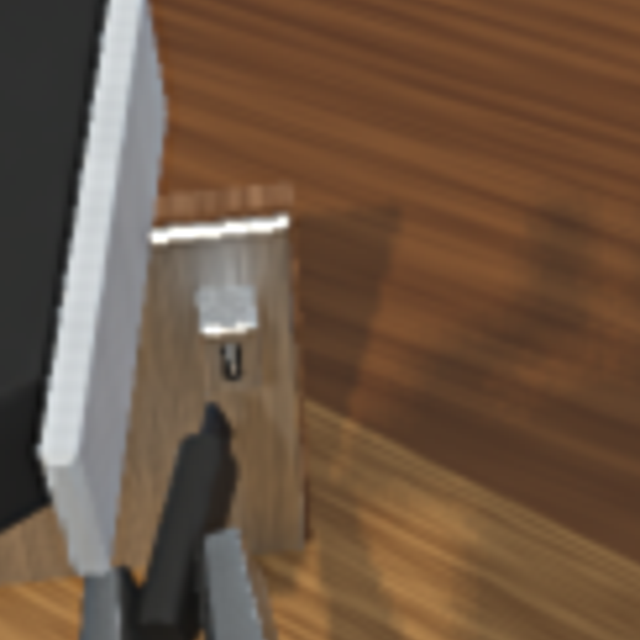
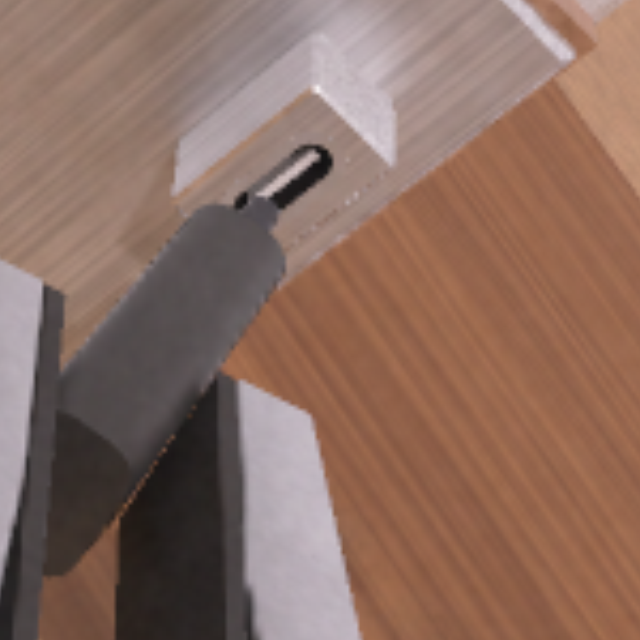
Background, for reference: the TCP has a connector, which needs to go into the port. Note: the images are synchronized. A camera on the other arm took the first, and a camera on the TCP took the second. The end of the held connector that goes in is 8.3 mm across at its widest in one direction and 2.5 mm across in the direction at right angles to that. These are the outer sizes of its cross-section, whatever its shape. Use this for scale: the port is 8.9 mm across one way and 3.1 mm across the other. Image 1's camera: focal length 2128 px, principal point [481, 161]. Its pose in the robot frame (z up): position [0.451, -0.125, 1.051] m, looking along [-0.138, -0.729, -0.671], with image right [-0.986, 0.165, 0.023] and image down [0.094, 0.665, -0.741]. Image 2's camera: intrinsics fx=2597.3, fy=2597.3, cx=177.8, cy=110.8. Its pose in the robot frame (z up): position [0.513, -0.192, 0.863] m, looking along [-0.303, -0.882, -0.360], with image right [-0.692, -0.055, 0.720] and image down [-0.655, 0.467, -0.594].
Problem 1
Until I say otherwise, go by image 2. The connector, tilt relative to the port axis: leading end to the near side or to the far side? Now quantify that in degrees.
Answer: far side, 9 degrees
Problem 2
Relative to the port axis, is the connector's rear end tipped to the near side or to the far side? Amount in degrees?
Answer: near side, 9 degrees
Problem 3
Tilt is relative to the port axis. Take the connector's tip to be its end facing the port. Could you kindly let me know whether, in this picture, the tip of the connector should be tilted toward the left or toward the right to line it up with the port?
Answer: The tip should be tilted toward the left.
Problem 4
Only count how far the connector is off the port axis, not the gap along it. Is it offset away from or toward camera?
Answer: Toward
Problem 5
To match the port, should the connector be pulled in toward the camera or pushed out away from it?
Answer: Pushed out
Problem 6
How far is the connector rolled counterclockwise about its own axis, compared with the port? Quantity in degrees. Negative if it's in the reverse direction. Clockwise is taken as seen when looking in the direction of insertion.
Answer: 16
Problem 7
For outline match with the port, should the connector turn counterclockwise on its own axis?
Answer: no
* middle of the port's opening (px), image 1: [232, 361]
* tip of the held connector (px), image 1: [219, 418]
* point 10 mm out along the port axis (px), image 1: [237, 408]
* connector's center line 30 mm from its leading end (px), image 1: [179, 580]
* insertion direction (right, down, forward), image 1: [-0.17, -0.66, 0.73]
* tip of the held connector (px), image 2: [241, 242]
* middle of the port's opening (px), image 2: [282, 185]
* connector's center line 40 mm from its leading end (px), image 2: [53, 490]
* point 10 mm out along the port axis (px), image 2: [280, 254]
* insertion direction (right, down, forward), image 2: [0.06, -0.47, 0.88]
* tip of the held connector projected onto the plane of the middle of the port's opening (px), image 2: [246, 168]
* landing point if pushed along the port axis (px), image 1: [214, 367]
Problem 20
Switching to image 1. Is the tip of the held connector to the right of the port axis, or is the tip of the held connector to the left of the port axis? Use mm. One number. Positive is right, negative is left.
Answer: -3
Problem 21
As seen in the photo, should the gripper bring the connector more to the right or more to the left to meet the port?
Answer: It should bring it more to the right.
